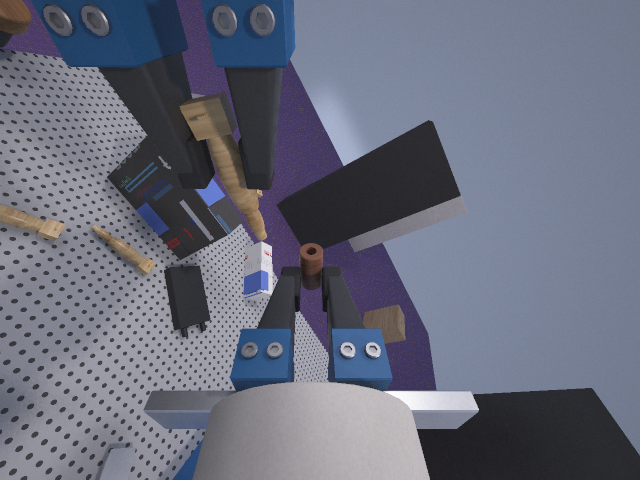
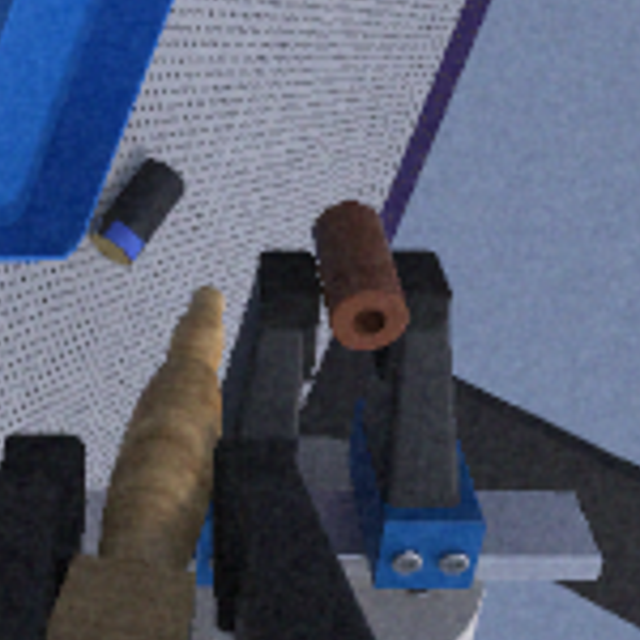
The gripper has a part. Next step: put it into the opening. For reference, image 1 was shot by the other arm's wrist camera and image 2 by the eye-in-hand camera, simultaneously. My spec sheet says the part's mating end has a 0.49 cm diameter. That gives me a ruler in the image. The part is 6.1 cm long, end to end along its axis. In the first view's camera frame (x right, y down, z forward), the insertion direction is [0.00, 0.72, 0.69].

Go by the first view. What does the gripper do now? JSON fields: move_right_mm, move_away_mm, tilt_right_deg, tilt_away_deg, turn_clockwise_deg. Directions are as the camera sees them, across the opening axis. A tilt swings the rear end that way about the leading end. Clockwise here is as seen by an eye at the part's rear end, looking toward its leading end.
{"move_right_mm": 22.7, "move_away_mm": -9.8, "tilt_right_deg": 10, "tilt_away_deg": -2, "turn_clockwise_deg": 0}
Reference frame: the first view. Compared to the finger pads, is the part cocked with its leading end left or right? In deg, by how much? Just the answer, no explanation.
Right, 10.6 degrees
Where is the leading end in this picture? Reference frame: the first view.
[262, 237]
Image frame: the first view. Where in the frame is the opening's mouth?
[311, 250]
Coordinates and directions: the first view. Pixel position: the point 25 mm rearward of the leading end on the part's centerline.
[243, 193]
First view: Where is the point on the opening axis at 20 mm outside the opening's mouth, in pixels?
[311, 217]
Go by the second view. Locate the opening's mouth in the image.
[368, 322]
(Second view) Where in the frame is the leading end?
[207, 299]
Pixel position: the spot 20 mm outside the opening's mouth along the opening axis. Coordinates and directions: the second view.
[391, 419]
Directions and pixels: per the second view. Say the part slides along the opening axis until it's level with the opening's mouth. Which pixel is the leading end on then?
[207, 287]
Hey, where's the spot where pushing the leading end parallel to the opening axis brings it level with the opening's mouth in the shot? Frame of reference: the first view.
[262, 241]
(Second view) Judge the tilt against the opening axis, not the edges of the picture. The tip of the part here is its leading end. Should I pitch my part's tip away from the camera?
No.
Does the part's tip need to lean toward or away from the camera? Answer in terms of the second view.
It needs to lean toward the camera.
